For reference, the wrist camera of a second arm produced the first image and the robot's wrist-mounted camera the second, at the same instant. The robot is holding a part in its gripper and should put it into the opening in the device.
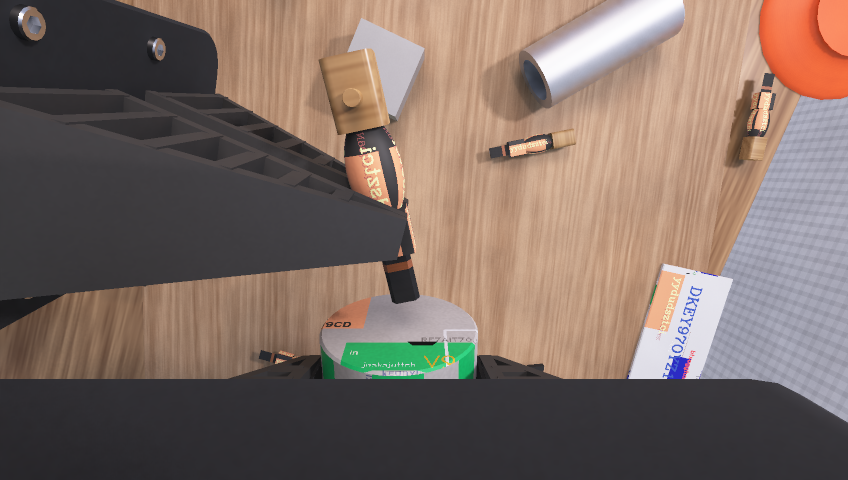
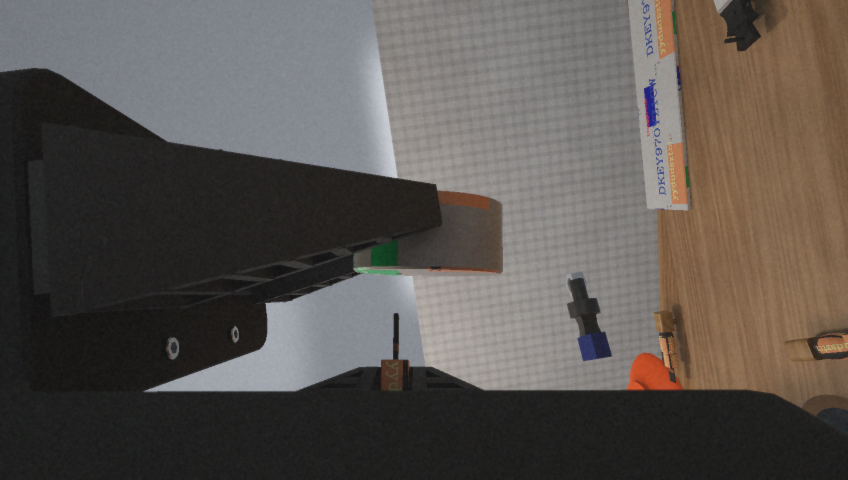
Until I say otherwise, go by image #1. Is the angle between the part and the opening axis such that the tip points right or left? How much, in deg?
Right, 12°
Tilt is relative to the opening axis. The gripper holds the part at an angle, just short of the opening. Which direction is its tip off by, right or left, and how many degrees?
Right, 12 degrees
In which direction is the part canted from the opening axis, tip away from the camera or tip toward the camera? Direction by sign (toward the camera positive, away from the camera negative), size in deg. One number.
1
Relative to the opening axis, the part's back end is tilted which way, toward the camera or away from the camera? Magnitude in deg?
Away, 1°
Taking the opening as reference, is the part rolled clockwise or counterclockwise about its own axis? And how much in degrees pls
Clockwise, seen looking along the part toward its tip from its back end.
Counterclockwise, 1°
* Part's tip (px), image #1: (406, 301)
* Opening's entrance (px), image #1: (422, 343)
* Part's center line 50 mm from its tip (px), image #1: (349, 65)
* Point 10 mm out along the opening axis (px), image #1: (422, 304)
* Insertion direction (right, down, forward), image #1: [0.00, 0.95, 0.32]
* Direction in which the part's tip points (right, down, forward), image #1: [0.20, 0.93, 0.30]
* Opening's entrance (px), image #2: (399, 273)
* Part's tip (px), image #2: (396, 314)
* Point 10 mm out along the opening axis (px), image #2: (398, 310)
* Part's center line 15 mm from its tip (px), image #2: (395, 374)
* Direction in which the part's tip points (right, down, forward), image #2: [0.00, -0.95, 0.32]
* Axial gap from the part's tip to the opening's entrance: 11 mm
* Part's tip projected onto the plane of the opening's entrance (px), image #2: (397, 273)
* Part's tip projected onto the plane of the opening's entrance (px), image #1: (406, 344)
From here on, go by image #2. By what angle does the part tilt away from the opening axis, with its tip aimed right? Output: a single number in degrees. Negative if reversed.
-1
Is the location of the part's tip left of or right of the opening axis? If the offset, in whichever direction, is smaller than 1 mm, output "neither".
neither
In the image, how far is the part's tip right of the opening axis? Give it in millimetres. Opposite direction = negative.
0
